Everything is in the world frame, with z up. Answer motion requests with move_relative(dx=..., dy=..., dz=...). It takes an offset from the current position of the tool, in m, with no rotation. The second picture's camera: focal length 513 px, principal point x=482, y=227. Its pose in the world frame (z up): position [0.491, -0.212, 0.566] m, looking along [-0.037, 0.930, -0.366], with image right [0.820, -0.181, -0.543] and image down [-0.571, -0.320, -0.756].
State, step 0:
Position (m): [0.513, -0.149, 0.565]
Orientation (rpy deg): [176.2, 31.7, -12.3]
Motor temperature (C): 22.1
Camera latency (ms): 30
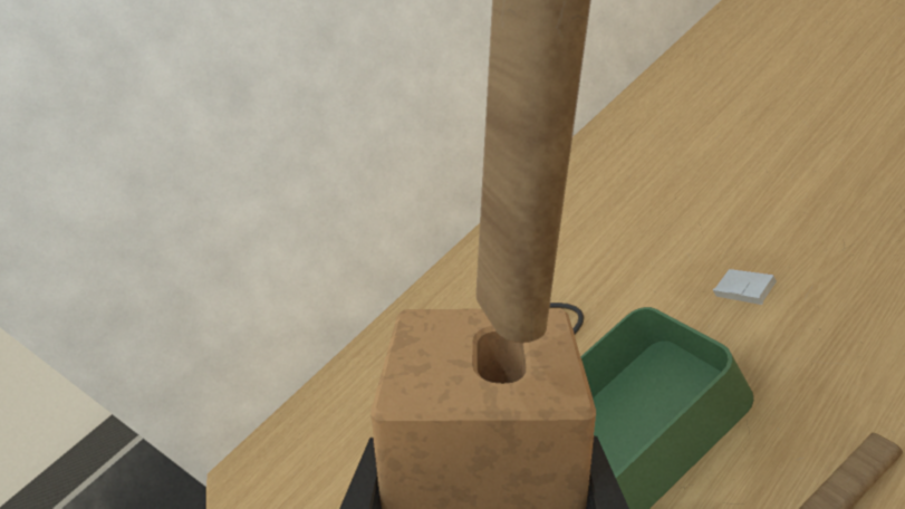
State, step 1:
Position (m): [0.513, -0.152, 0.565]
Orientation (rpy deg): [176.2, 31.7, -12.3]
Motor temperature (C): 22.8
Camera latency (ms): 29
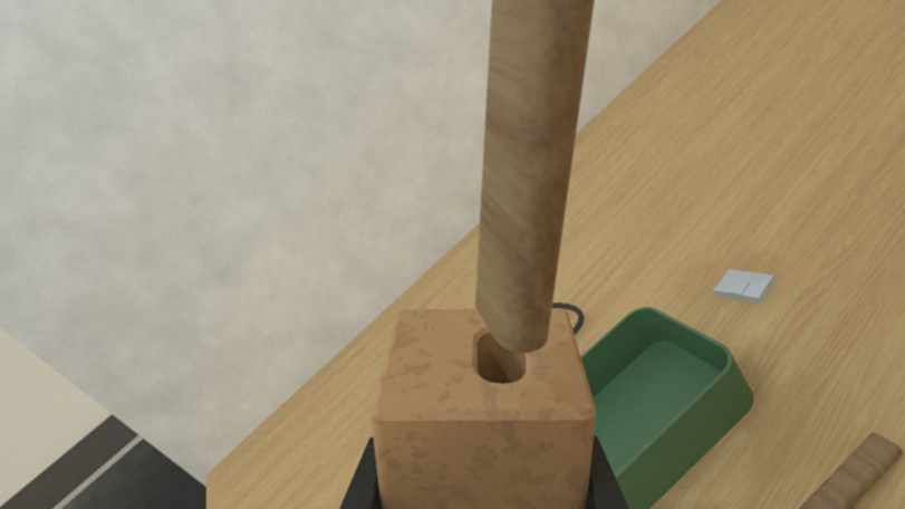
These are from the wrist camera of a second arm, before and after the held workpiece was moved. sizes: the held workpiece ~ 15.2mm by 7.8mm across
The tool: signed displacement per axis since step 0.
[0.000, -0.003, 0.000]
